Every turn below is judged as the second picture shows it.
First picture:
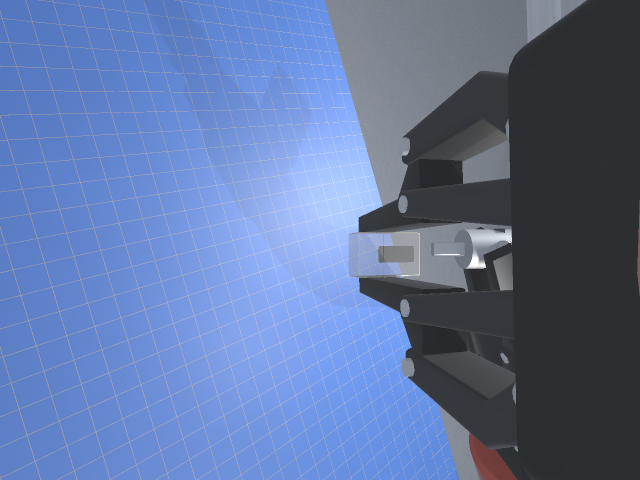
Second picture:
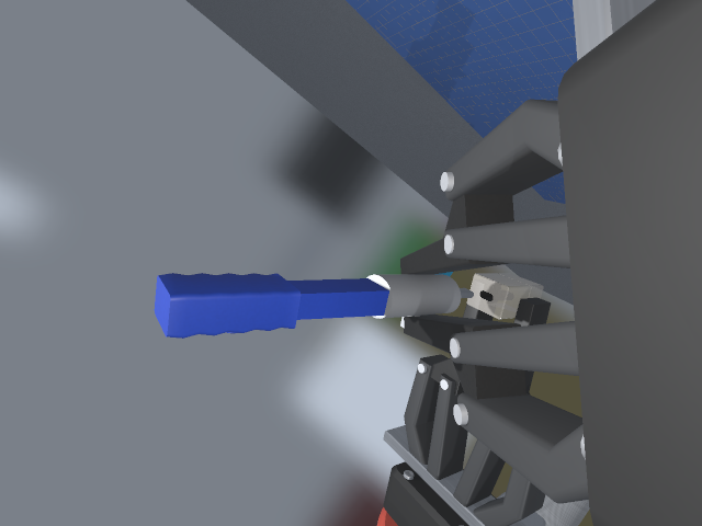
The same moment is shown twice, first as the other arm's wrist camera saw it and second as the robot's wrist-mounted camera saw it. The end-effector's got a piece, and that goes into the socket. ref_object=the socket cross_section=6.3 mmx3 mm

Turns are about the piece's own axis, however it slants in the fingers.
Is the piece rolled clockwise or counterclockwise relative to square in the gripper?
Clockwise
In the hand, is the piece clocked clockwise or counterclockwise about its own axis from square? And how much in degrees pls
23 deg clockwise
